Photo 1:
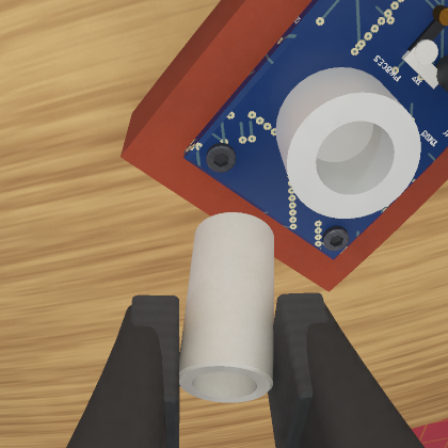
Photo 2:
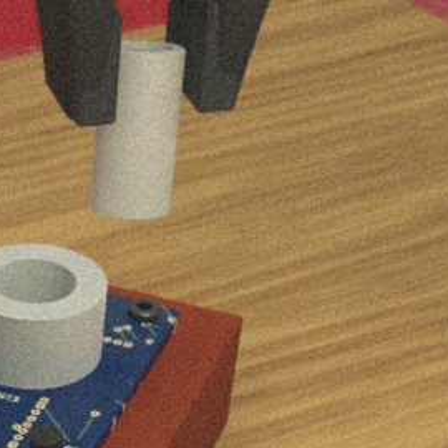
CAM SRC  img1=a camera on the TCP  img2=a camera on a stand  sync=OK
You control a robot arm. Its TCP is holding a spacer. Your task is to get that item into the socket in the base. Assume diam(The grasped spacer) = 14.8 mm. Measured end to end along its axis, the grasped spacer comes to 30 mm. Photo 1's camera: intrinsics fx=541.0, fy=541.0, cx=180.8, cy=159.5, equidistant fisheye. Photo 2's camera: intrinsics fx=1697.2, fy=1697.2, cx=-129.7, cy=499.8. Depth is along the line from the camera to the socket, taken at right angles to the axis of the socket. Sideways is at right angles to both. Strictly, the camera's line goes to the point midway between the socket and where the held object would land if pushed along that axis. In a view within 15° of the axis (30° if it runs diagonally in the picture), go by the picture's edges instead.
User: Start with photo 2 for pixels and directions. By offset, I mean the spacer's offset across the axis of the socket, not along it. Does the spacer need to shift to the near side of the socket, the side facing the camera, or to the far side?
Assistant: near
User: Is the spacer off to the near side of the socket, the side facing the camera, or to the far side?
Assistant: far
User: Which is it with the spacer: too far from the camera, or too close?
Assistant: Too far from the camera, 21.2 mm.
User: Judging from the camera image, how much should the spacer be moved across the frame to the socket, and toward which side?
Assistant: 16.1 mm toward the left
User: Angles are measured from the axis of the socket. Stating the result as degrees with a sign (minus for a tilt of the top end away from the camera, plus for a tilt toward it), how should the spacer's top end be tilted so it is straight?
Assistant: +16°
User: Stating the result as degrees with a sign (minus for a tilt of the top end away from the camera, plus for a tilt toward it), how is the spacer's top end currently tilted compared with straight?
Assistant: -16°
